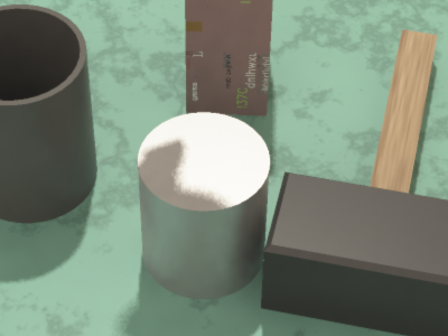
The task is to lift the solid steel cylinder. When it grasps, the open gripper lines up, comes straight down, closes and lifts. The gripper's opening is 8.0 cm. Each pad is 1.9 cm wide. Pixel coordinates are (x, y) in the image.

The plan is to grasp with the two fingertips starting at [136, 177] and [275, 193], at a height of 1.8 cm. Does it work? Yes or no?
No
